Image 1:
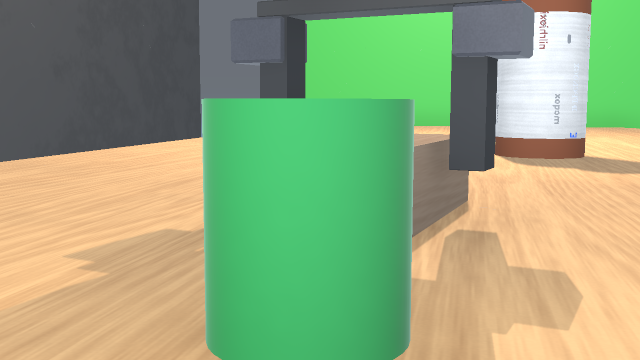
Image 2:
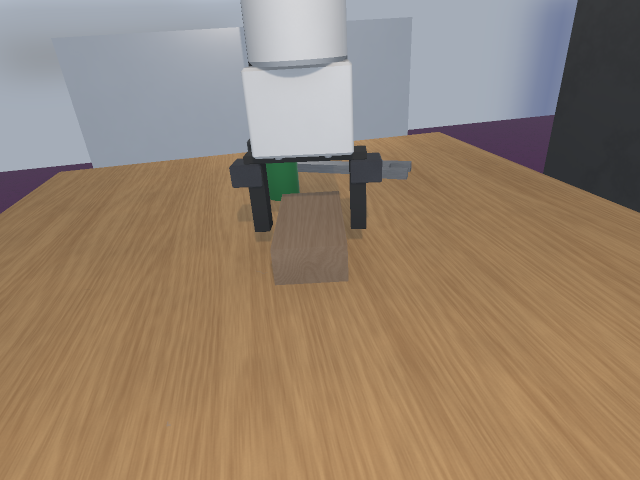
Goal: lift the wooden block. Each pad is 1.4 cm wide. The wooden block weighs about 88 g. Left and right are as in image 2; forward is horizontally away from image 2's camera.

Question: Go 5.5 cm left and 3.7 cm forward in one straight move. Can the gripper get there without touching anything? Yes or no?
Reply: No
